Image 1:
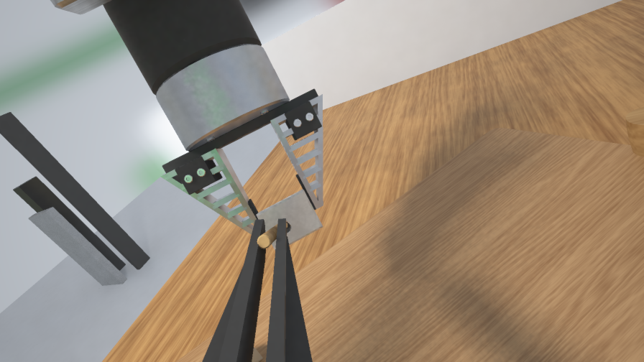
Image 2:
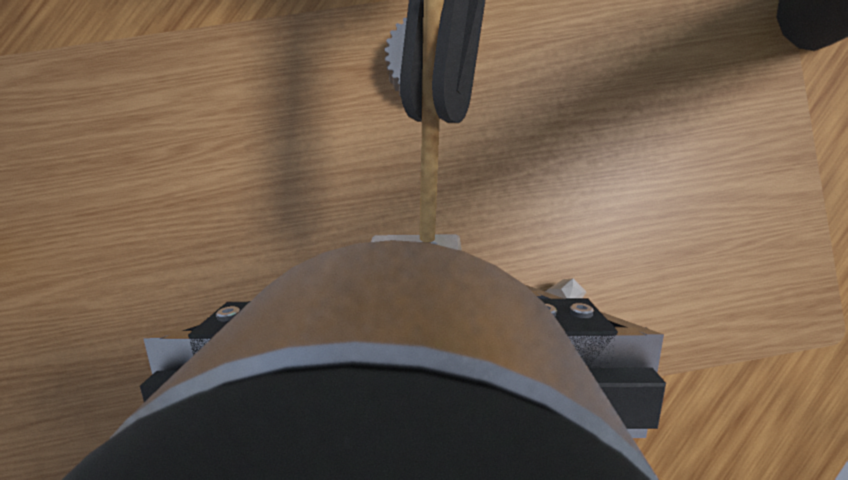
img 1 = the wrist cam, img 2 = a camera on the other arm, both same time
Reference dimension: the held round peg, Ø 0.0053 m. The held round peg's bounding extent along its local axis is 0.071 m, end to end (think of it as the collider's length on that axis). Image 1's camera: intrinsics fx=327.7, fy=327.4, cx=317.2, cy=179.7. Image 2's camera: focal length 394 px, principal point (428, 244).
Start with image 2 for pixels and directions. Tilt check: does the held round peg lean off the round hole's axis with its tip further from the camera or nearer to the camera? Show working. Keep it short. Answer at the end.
If it were straight, the held round peg would be seen about 67° from end-on
It's seen about 64° from end-on
Its back end leans 67 - 64 = 3° nearer to the camera, so its tip points further from the camera
=> Further

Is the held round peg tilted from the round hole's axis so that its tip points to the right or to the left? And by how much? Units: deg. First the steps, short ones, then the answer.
Tip at (427, 239)
50 mm back along its center line: (431, 81)
If it were straight, that would be at (423, 81)
The difference has a component of 7.9 px to the right
At about 3.48 px/mm, that's 7.9 / 3.48 = 2.3 mm
Its back end leans asin(2.3 / 50) = 3° that way, so its tip points to the left
=> 3 degrees left

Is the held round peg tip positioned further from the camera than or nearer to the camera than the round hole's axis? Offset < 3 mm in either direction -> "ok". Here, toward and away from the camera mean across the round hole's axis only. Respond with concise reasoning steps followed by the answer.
Tip at (427, 239), round hole at (427, 245)
Gap along the axis ≈ 2.9 mm
Pushed straight in, it lands at (427, 247)
Its miss has a component of 2.3 px nearer to the camera
Scale that way ≈ 1.16 px/mm
Offset = 2.3 / 1.16 = 2.0 mm
=> ok

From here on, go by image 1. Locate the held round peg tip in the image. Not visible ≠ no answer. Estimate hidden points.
(283, 225)

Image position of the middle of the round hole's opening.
(284, 227)

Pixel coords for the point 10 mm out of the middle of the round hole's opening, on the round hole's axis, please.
(284, 229)

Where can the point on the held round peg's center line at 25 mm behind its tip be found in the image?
(278, 229)

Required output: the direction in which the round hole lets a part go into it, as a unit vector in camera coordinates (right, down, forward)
[-0.07, 0.02, 1.00]

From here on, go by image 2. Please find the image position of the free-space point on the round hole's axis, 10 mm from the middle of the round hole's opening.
(426, 218)

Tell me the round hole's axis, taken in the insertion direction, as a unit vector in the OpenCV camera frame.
[0.02, 0.92, 0.40]

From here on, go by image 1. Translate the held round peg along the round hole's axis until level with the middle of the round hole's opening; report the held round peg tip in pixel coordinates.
(283, 224)
